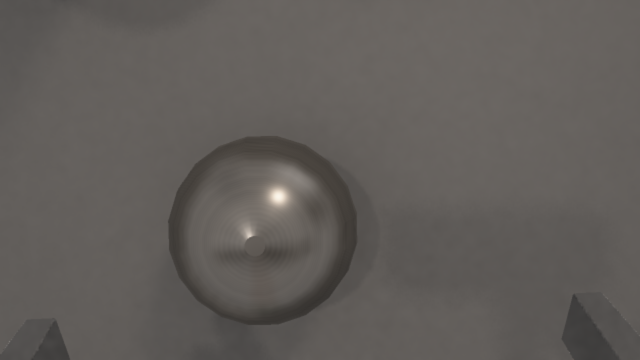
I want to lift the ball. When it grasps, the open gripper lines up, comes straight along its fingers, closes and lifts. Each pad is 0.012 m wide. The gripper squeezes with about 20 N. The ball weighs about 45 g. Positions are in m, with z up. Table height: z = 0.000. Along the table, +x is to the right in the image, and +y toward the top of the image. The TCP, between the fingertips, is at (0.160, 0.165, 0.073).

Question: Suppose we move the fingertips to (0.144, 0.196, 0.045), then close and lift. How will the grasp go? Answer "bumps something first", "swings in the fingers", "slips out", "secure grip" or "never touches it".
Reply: slips out

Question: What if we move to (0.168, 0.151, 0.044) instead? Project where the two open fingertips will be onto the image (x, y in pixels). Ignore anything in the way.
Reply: (153, 355) and (544, 336)

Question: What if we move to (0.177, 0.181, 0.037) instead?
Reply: (193, 230) and (567, 213)
